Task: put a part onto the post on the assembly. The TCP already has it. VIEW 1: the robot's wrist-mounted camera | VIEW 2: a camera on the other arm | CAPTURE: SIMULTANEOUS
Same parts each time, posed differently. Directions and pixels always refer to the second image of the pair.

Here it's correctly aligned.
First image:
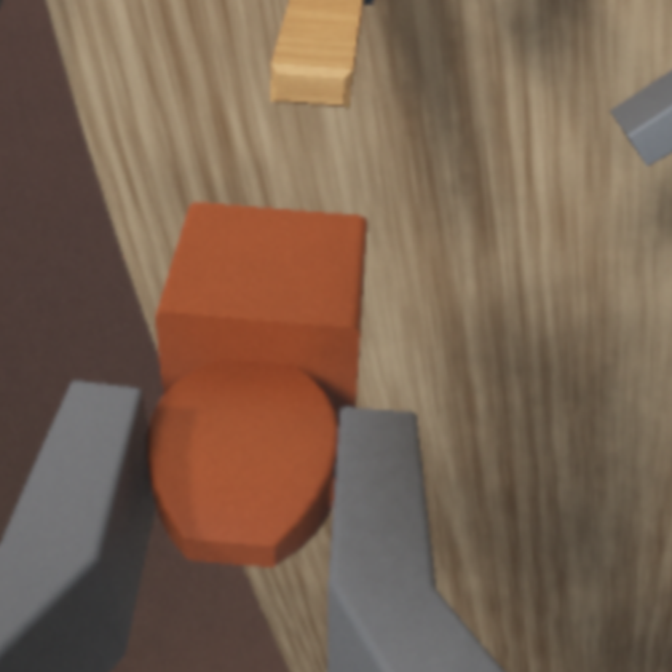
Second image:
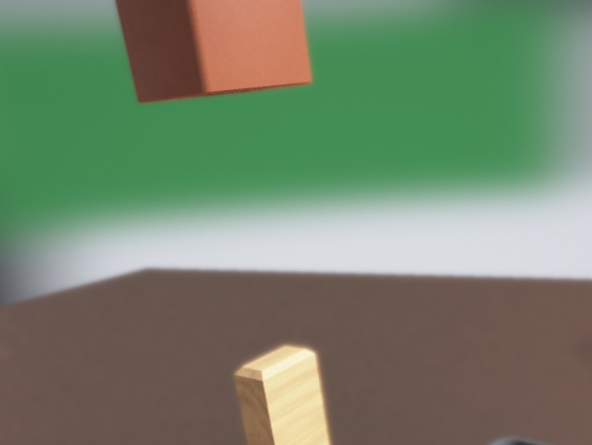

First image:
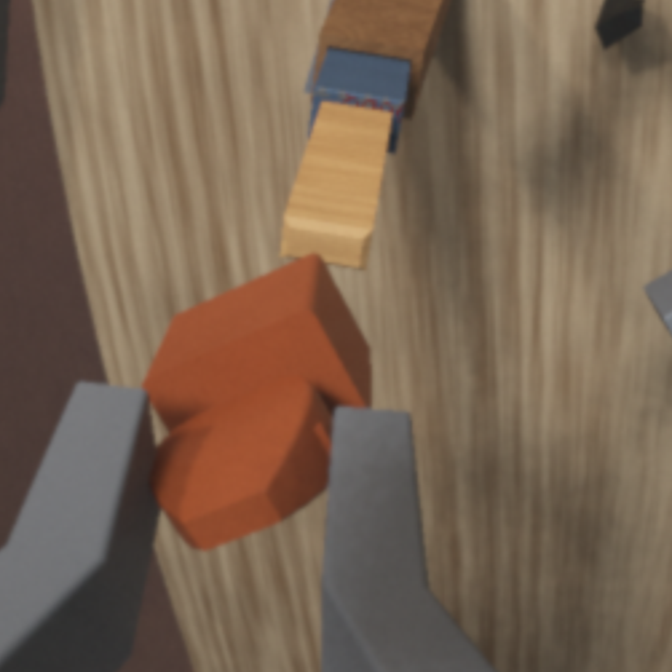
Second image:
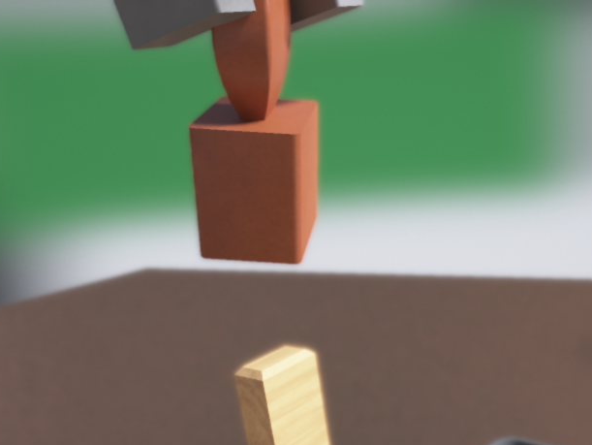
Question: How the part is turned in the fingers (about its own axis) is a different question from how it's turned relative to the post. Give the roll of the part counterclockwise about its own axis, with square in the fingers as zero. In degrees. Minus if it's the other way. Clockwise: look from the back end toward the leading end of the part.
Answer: +30
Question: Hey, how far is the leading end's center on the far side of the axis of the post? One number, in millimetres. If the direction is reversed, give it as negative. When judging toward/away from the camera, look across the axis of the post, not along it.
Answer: +5.7
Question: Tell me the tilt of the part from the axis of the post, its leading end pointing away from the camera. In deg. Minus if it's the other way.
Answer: +12
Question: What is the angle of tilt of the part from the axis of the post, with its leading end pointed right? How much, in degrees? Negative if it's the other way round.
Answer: -7
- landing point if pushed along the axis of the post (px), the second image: [281, 347]
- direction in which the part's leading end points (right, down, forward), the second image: [-0.05, 0.85, 0.53]
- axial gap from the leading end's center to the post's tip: 25.1 mm
